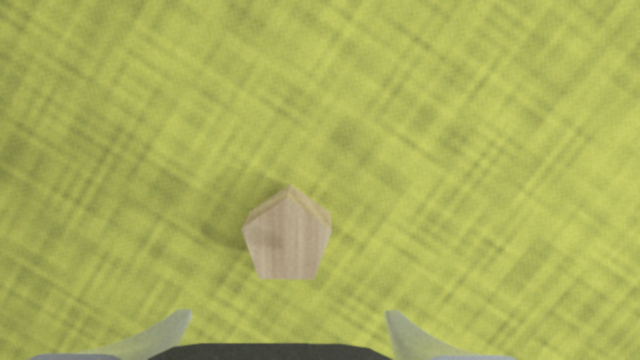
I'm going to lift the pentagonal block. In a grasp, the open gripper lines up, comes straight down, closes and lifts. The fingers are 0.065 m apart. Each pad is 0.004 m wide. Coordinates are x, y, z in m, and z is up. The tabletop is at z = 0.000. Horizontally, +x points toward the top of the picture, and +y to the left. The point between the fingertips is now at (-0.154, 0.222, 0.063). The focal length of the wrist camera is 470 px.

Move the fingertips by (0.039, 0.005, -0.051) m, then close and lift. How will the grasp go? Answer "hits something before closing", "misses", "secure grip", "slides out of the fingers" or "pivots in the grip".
misses
